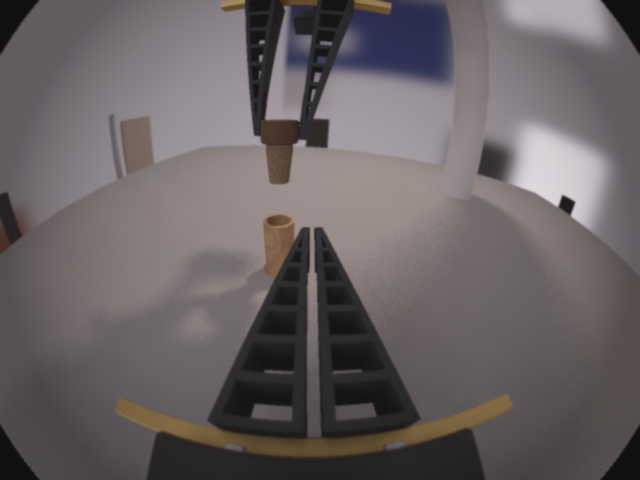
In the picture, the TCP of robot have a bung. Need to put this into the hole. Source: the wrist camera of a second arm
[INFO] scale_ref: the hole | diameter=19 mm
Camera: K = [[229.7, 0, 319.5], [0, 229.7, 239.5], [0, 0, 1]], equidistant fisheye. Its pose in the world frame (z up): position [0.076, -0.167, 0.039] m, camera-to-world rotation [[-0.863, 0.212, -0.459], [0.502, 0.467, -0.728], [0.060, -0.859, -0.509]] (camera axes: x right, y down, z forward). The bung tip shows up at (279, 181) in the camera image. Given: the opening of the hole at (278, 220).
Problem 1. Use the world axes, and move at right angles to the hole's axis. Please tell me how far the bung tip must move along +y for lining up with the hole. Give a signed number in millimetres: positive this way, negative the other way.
-0.2

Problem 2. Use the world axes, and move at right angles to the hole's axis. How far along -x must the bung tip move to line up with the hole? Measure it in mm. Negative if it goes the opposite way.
-0.8

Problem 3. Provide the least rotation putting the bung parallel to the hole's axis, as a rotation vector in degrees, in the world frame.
[0, 0, 0]

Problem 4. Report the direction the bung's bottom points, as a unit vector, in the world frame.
[0.00, 0.00, -1.00]

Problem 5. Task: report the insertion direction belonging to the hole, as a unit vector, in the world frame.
[0.00, 0.00, -1.00]
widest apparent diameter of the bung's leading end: 20 px
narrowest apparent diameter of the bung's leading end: 5 px
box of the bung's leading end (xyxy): [269, 179, 289, 184]
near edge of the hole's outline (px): (278, 225)
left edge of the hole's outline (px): (266, 220)
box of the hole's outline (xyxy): [266, 215, 291, 225]
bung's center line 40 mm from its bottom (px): (279, 124)
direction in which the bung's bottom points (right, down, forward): [-0.06, 0.86, 0.51]
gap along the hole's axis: 30.2 mm
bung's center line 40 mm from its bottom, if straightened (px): (279, 124)
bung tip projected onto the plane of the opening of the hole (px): (279, 220)
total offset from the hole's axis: 0.8 mm
